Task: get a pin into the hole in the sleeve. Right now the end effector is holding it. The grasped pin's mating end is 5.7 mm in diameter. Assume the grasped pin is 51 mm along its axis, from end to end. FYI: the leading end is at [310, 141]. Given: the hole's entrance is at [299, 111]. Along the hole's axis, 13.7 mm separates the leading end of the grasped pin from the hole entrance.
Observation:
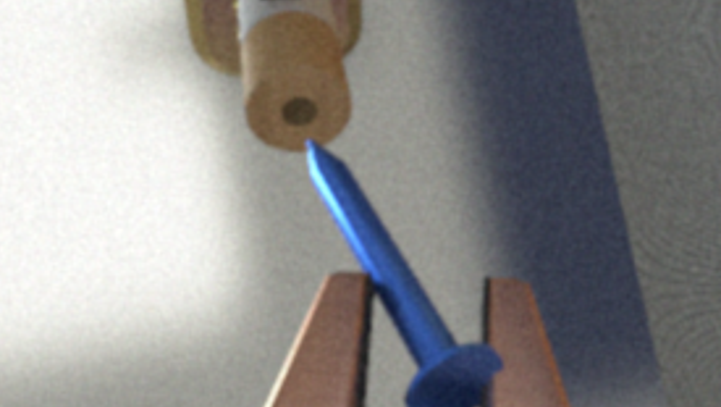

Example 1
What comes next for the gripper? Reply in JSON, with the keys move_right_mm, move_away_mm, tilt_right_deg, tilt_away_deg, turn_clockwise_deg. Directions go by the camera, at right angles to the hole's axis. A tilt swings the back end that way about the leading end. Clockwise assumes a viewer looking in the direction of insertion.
{"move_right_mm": -1.1, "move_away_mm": 4.1, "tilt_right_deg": -14, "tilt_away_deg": -1, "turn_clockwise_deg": 0}

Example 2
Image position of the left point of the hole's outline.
[281, 114]

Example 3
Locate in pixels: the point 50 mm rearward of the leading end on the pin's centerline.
[453, 382]

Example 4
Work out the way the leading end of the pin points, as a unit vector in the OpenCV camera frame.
[-0.46, -0.54, 0.71]

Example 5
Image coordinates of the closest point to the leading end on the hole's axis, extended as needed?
[306, 162]

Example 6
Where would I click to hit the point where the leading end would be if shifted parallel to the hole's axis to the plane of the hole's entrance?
[303, 91]

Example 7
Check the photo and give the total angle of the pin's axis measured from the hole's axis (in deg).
14.3°
